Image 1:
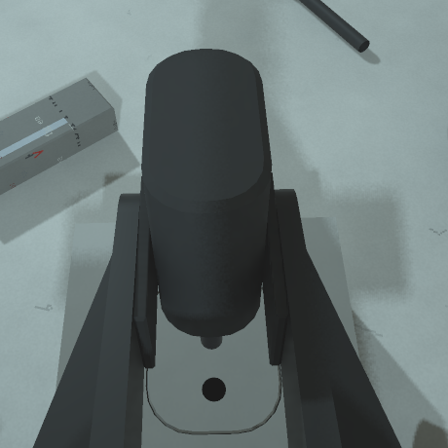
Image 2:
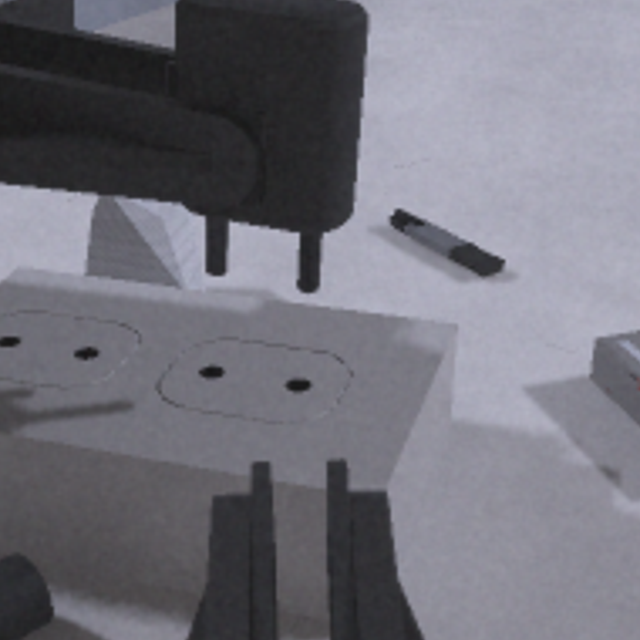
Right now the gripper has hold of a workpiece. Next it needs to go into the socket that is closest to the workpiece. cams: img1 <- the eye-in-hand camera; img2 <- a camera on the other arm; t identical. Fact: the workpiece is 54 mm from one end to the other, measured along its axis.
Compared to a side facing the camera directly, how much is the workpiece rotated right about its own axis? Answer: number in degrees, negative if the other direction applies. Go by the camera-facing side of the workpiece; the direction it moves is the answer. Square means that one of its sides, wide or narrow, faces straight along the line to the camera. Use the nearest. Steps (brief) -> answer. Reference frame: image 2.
Across its leading end, its midline runs from [206, 271] to [318, 291]
Square to the camera, that would run from [203, 279] to [320, 283]
So it's rolled about 18° left
Answer: -18
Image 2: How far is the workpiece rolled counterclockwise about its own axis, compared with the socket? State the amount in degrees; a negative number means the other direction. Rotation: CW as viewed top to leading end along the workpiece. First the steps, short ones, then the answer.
Across its leading end, its midline runs from [206, 271] to [318, 291]
Matched to the socket, that would run from [206, 271] to [318, 291]
So it's rolled about 0°
Answer: 0
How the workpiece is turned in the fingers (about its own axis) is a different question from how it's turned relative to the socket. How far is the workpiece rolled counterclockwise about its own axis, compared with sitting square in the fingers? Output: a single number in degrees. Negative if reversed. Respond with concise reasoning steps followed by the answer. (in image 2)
Across its leading end, its midline runs from [206, 271] to [318, 291]
Square in the fingers, that would run from [206, 271] to [318, 291]
So it's rolled about 0°
Answer: 0
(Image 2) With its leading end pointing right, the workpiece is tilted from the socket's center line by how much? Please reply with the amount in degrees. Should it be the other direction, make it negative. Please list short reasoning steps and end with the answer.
Leading end at [261, 281]
50 mm back along its center line: [271, 22]
If it were straight, that would be at [254, 20]
The difference has a component of 16.8 px right
At about 5.74 px/mm, that's 16.8 / 5.74 = 2.9 mm
Its top leans asin(2.9 / 50) = 3° that way, so its leading end points left
Answer: -3
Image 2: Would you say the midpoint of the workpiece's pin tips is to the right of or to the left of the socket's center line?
right
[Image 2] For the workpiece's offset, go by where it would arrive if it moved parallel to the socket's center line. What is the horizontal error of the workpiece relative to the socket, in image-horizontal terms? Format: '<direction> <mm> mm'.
right 2.0 mm
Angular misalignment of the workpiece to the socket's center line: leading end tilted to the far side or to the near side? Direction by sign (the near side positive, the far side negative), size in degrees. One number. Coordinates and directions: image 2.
-1
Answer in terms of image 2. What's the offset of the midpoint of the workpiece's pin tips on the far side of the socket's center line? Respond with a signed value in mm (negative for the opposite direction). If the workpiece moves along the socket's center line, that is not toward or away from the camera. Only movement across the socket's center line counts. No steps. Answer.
-0.4
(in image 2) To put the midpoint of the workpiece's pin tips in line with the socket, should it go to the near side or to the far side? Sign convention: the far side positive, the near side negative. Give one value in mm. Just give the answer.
0.4
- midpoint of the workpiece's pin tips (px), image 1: [210, 297]
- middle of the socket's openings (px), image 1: [212, 348]
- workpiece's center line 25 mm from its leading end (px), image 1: [208, 228]
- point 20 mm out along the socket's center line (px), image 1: [212, 311]
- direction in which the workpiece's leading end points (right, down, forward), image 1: [0.03, 0.66, 0.75]
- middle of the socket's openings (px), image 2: [254, 378]
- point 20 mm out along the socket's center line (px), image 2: [251, 291]
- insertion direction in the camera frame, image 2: [0.02, 0.84, 0.54]
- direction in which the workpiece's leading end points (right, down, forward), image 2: [-0.04, 0.83, 0.55]
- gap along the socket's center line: 22.3 mm
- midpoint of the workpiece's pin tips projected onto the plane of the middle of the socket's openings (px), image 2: [264, 379]
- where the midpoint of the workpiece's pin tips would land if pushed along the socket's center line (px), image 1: [211, 340]
